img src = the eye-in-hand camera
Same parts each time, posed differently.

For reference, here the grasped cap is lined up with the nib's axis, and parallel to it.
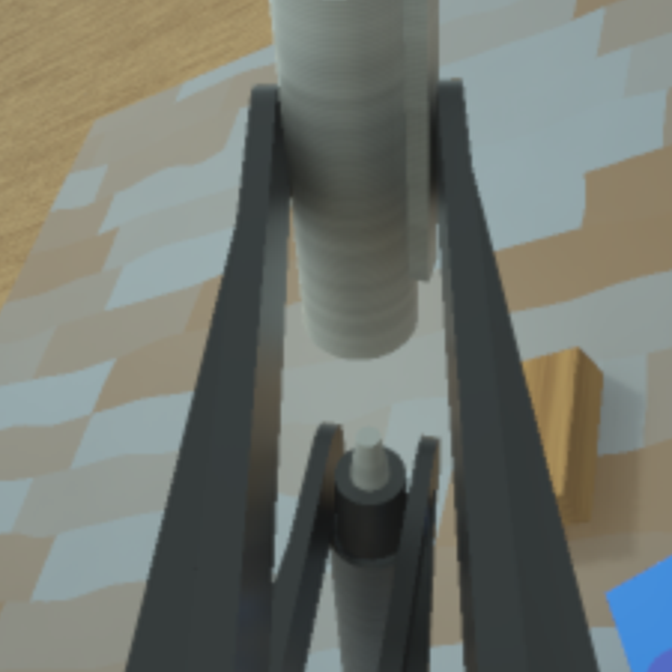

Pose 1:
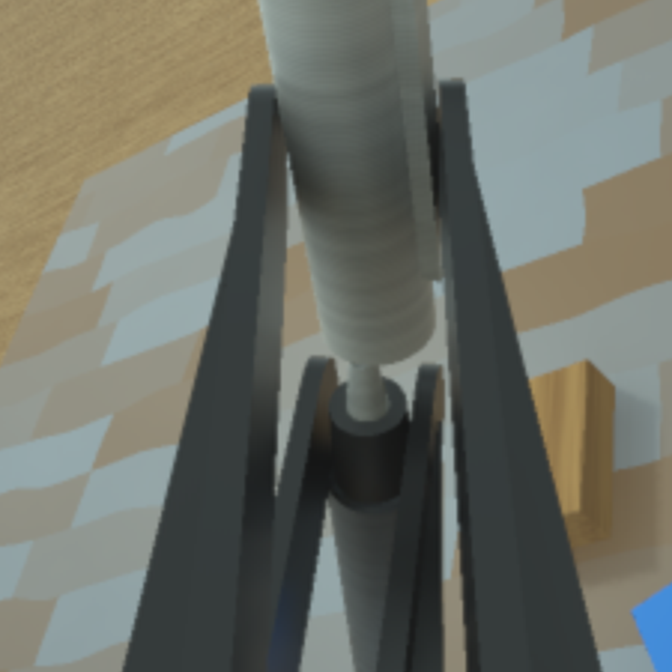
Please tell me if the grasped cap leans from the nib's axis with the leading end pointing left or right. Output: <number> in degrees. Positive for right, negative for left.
2
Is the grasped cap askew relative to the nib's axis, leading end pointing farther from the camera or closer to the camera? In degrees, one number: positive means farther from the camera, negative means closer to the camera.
0
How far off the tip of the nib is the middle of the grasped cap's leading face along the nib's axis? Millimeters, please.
5 mm
